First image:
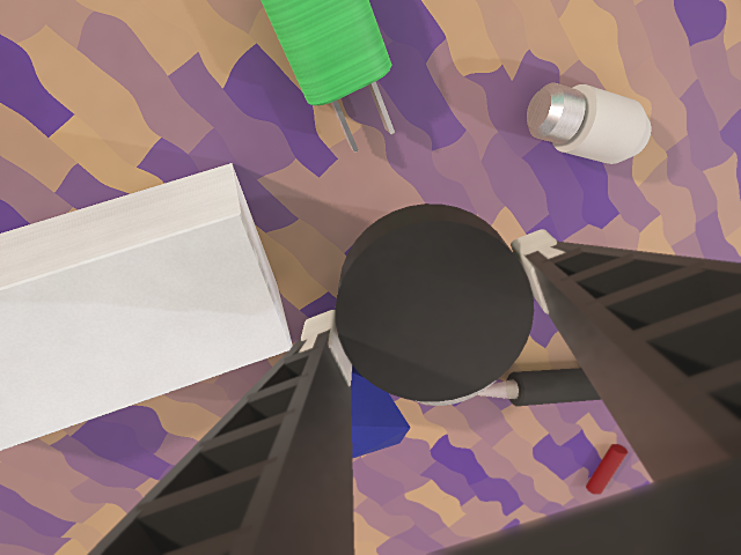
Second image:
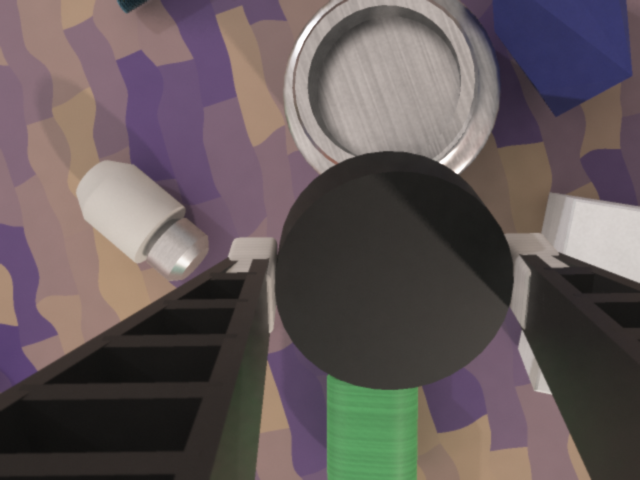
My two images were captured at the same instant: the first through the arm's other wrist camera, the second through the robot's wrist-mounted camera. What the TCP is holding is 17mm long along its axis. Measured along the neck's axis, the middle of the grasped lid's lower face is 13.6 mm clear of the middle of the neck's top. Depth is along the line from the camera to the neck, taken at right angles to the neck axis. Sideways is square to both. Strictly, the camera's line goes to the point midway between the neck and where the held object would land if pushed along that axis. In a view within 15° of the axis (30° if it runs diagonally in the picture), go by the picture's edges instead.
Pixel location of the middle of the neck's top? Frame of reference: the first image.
[456, 355]

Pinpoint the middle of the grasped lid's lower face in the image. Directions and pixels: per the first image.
[427, 290]

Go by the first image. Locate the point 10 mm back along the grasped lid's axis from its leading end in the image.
[431, 305]

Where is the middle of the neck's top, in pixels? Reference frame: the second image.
[382, 84]

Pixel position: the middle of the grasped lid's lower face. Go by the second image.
[386, 255]

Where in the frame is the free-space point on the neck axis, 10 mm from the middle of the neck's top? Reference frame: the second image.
[378, 79]

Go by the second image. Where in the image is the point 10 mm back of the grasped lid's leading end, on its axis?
[390, 273]

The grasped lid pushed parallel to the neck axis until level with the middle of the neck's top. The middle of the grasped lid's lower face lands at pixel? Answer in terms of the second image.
[391, 248]

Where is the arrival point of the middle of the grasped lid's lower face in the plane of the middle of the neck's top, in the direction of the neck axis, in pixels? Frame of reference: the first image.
[411, 266]

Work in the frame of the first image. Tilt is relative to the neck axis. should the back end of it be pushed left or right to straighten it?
right

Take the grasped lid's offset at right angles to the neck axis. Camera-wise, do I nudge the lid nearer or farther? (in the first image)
farther

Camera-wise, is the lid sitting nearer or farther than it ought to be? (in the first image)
nearer

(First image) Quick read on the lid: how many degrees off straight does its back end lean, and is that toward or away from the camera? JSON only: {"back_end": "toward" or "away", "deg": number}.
{"back_end": "toward", "deg": 16}

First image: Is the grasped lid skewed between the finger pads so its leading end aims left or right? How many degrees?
0 degrees
